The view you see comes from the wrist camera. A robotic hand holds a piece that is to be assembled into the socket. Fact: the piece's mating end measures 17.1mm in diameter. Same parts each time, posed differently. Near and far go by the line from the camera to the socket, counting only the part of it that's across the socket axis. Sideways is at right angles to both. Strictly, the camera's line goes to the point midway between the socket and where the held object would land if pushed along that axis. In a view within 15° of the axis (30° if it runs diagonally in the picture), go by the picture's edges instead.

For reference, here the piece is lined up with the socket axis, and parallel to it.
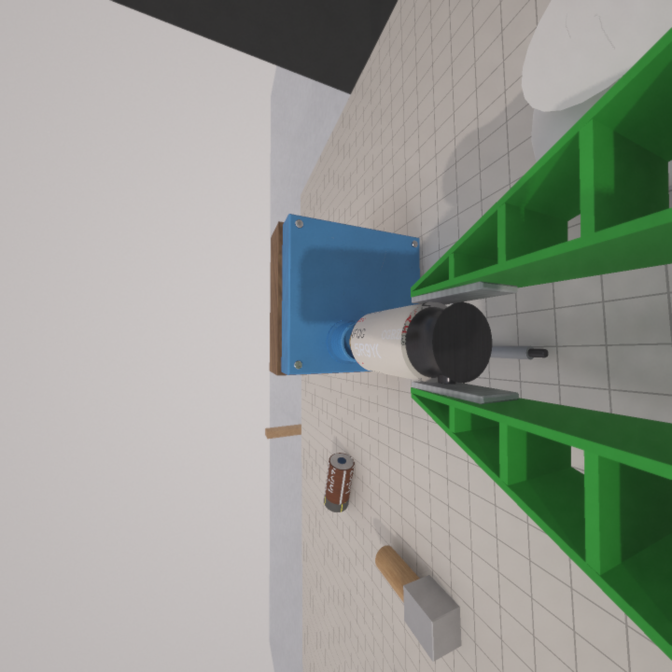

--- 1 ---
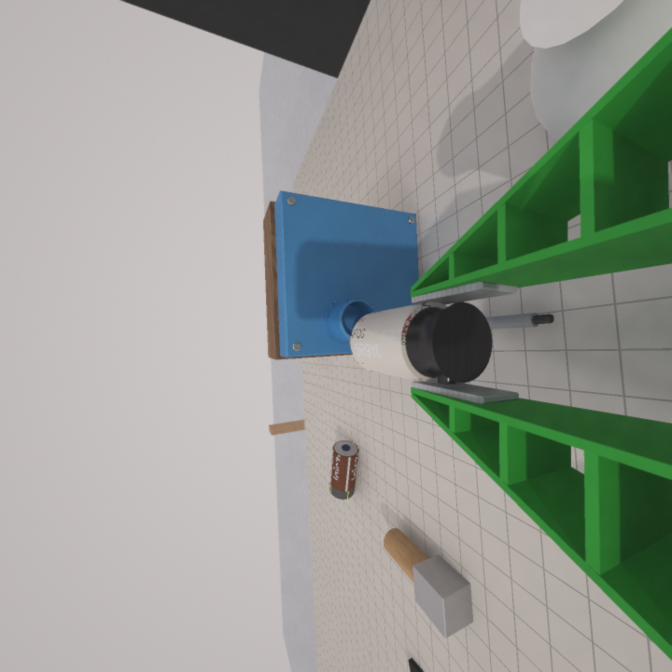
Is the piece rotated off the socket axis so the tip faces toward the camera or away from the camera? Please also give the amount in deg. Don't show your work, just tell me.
0 degrees

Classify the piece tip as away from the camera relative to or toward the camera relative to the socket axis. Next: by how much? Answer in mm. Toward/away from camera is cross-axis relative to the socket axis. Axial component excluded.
away, 1.5 mm
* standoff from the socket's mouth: 0.1 mm

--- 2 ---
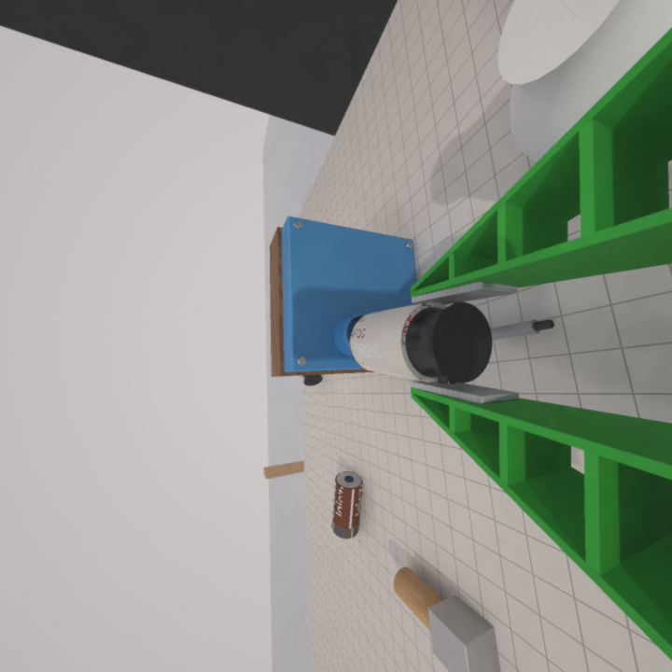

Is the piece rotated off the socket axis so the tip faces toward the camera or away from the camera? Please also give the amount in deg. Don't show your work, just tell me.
away, 3 degrees

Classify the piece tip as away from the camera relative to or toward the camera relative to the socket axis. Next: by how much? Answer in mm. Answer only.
toward, 2.2 mm
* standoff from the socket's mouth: 1.2 mm

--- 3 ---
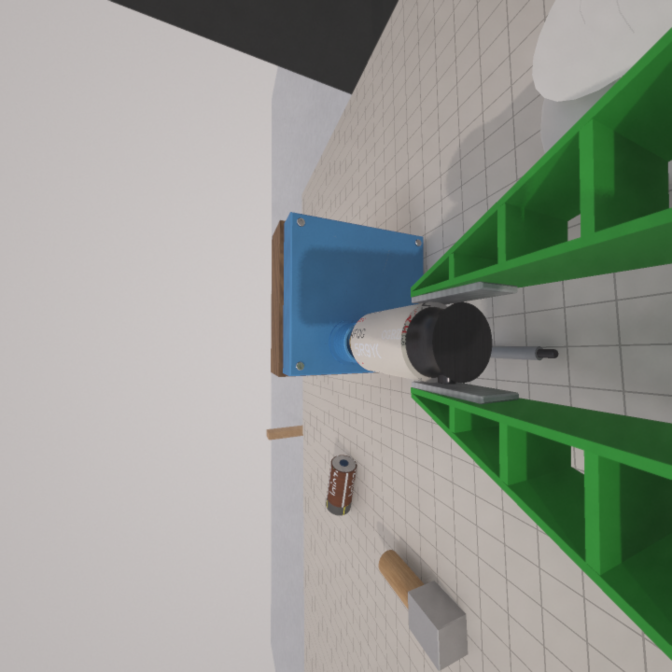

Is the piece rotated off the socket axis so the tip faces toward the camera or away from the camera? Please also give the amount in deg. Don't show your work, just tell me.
0 degrees

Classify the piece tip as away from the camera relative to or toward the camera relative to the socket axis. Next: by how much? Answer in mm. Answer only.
0.0 mm
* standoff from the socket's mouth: 0.2 mm

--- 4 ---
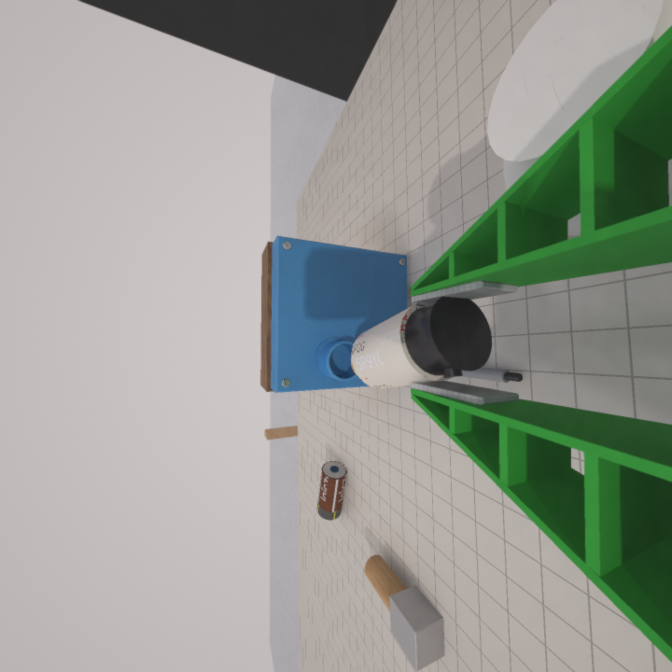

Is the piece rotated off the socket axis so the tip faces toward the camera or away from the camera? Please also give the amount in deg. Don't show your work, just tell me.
away, 2 degrees

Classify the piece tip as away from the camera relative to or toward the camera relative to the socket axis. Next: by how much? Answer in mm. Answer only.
away, 5.4 mm
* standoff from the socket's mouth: 12.0 mm

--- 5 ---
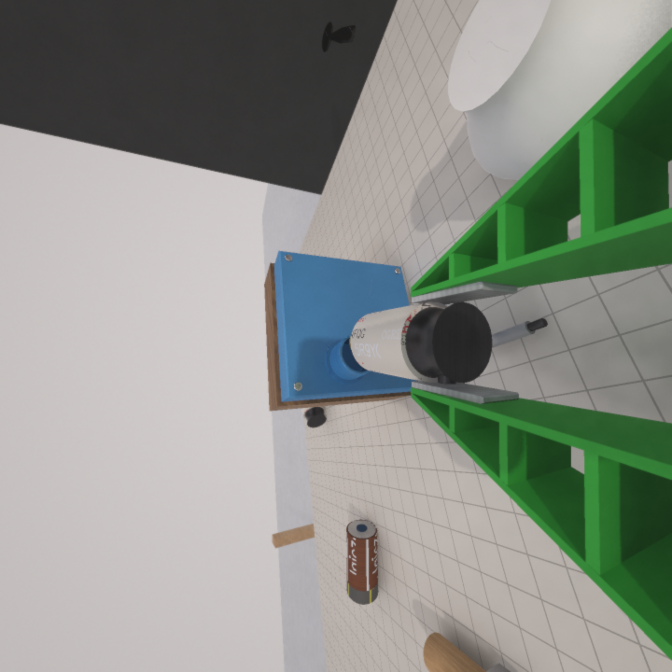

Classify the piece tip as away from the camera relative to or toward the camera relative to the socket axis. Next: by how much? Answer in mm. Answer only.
away, 4.3 mm
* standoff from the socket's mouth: 3.1 mm

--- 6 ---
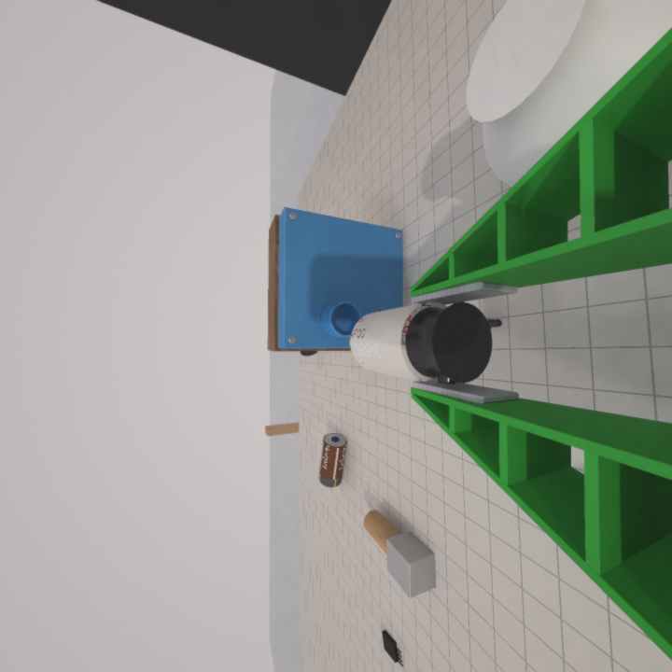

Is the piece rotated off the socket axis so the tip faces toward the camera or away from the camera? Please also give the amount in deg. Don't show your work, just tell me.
0 degrees

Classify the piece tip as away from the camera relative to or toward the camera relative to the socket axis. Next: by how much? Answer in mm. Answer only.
toward, 3.3 mm
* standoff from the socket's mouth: 25.2 mm

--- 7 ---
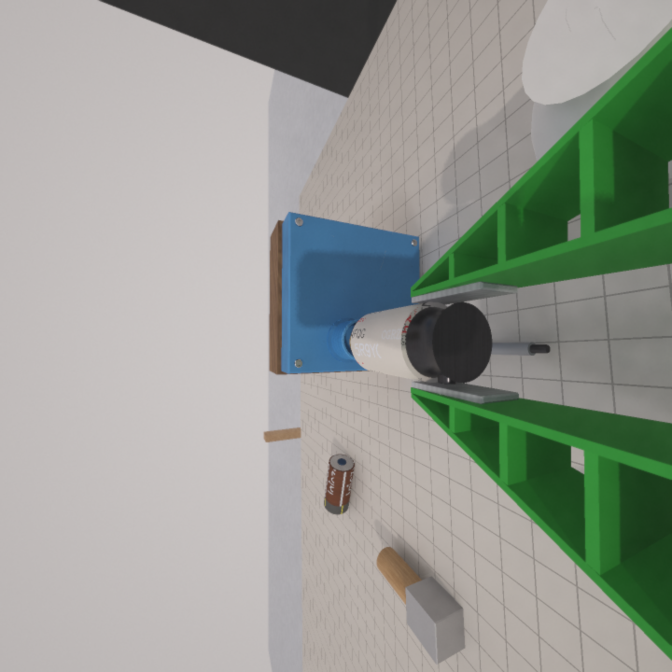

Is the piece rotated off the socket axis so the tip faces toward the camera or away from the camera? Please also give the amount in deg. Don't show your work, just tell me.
0 degrees

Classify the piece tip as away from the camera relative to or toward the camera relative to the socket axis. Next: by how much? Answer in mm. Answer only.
0.0 mm
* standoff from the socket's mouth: 2.8 mm
